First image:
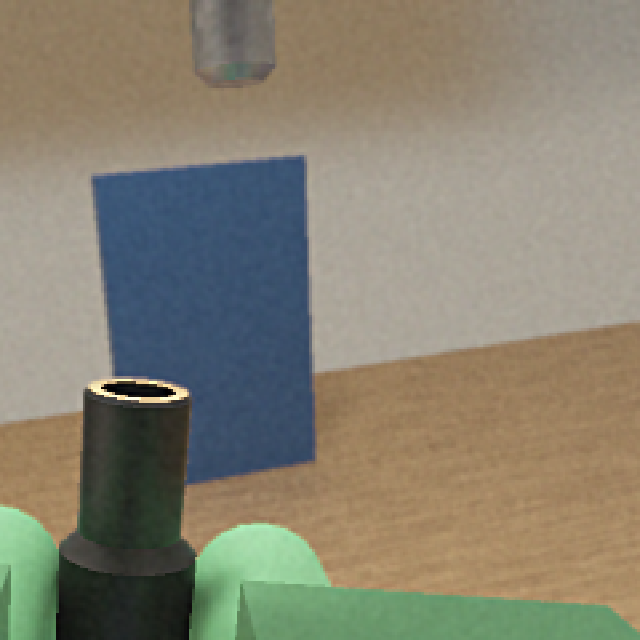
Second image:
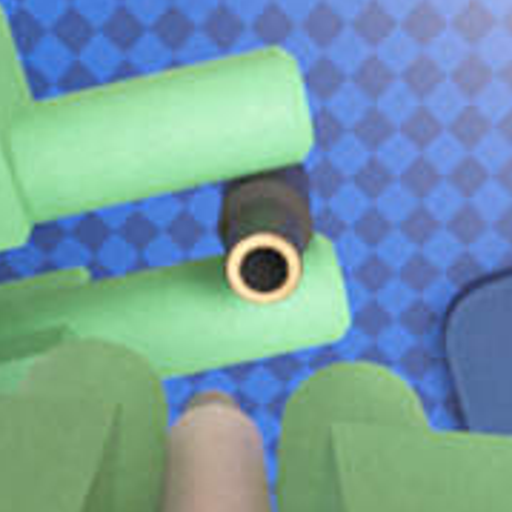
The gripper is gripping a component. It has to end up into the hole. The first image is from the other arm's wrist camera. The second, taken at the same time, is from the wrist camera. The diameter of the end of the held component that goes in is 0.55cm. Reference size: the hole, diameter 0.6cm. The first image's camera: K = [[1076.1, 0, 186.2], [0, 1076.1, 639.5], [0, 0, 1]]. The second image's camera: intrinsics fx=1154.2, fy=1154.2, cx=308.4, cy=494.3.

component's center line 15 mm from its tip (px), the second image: (214, 469)
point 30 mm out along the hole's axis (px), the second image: (260, 392)
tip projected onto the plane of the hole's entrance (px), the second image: (221, 321)
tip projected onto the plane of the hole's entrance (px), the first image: (205, 413)
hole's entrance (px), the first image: (138, 390)
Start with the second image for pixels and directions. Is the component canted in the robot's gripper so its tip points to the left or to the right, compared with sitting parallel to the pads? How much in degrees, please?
3 degrees left
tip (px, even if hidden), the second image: (212, 413)
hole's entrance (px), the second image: (264, 269)
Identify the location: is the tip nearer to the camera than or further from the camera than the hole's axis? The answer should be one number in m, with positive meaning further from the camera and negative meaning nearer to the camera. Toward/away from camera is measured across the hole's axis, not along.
0.007
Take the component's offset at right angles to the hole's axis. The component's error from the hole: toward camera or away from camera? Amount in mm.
Away from camera, 7 mm.
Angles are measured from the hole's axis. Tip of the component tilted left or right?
Left
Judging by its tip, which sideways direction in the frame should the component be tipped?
Right
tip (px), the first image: (235, 83)
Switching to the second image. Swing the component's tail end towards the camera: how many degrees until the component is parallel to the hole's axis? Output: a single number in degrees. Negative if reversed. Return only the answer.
-10
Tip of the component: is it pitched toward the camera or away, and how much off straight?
Away, 10°
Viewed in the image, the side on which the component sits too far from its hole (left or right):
Left
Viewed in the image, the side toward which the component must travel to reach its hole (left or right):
Right
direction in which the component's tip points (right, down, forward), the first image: [0.07, 0.94, 0.33]
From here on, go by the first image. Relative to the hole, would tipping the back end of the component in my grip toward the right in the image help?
Yes
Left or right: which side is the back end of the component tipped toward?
Left
